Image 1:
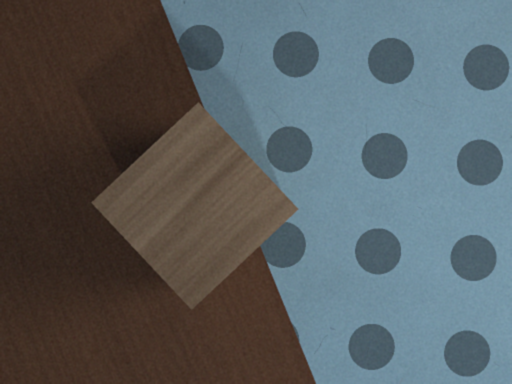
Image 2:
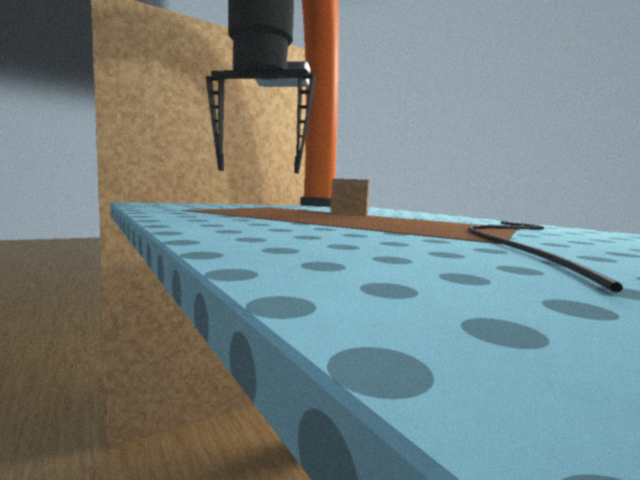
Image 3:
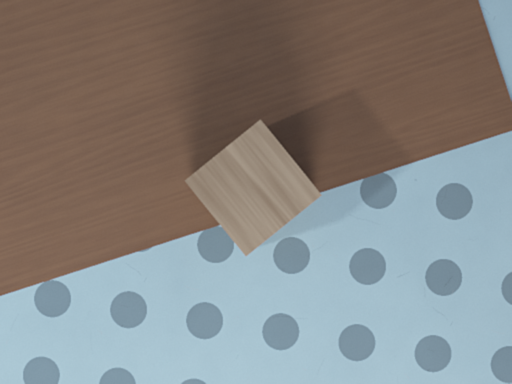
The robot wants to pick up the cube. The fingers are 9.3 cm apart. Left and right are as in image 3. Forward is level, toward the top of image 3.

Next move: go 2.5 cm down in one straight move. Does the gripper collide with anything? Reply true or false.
false
